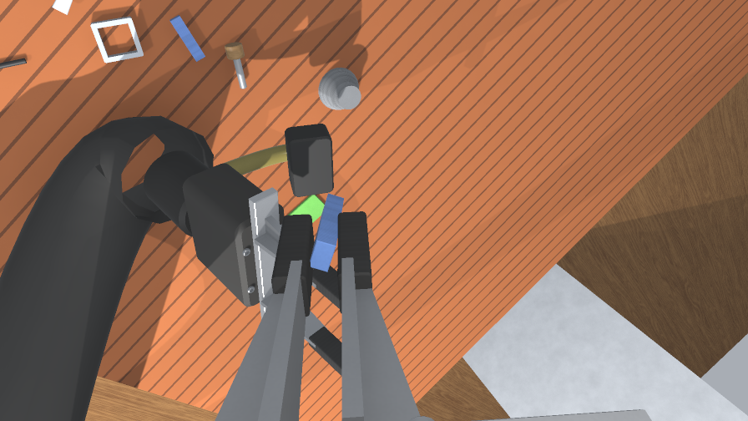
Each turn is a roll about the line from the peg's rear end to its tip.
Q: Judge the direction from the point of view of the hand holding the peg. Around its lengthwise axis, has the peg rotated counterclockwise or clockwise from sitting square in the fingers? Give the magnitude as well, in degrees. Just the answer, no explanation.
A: 19.8° clockwise
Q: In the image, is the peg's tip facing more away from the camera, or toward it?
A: Away
